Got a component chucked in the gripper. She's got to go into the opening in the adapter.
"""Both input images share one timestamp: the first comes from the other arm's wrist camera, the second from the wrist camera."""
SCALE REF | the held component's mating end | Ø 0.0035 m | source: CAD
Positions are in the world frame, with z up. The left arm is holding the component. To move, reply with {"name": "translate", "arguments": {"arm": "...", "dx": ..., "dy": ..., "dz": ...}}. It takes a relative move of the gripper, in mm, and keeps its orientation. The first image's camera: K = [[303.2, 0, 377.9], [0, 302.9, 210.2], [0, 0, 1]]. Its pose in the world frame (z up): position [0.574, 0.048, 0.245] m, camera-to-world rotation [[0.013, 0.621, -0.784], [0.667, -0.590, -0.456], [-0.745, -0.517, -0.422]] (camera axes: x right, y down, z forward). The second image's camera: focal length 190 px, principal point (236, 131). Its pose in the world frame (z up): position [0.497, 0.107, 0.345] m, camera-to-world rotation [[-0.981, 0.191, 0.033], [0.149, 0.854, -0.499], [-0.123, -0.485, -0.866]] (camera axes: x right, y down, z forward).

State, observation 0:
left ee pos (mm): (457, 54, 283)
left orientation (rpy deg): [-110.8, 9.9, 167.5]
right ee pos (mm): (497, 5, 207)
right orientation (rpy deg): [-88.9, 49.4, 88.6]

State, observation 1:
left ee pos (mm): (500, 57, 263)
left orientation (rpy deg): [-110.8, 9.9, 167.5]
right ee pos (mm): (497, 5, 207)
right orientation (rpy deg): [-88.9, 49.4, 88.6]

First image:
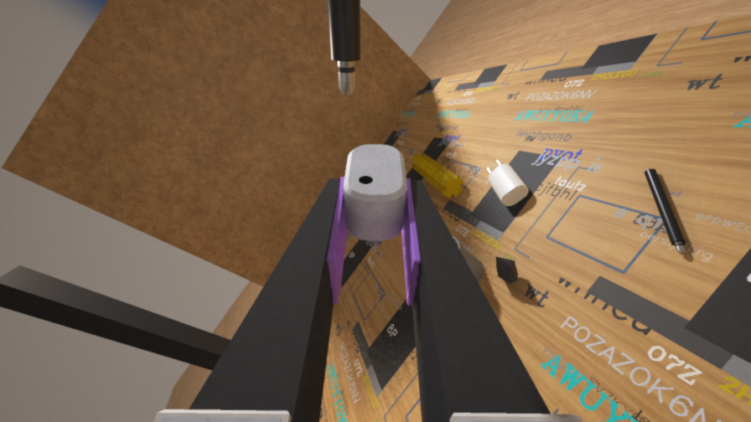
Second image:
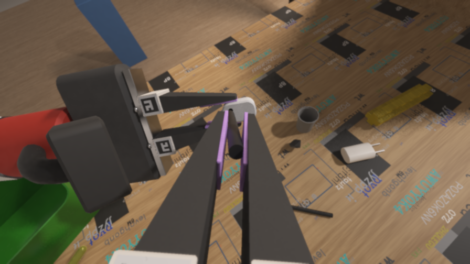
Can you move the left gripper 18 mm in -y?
{"name": "translate", "arguments": {"arm": "left", "dx": 0, "dy": -18, "dz": 0}}
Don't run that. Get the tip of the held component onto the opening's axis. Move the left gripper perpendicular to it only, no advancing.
{"name": "translate", "arguments": {"arm": "left", "dx": 1, "dy": 3, "dz": -3}}
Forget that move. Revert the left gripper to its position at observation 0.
{"name": "translate", "arguments": {"arm": "left", "dx": -43, "dy": -3, "dz": 20}}
